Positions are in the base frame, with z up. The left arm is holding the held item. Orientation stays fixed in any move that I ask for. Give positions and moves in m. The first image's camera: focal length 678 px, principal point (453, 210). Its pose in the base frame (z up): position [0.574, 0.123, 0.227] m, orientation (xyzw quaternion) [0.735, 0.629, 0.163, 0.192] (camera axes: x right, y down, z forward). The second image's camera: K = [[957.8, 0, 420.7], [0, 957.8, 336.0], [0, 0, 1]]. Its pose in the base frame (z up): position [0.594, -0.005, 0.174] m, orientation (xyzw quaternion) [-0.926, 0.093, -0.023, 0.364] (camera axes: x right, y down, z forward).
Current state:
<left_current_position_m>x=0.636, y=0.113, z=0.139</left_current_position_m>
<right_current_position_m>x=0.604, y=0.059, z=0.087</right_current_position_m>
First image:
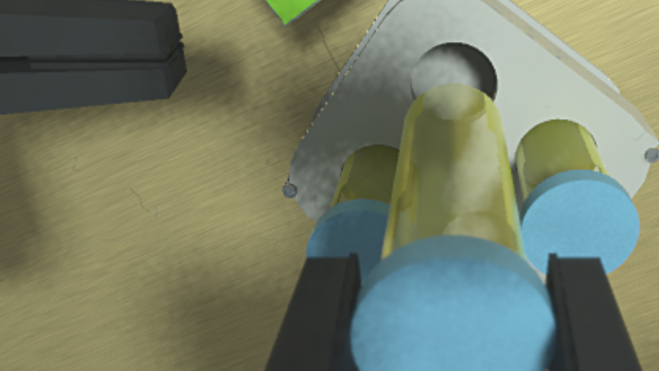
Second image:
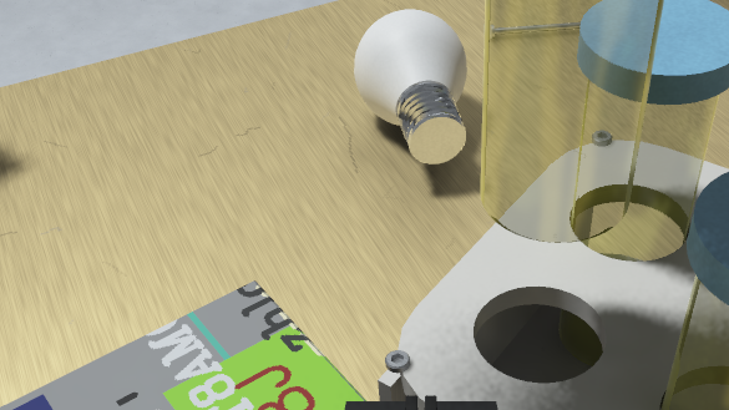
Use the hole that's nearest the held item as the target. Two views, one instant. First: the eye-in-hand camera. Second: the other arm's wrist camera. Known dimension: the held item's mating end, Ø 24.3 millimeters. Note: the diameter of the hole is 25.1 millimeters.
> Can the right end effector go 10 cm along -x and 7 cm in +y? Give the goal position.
x=0.504, y=0.129, z=0.087
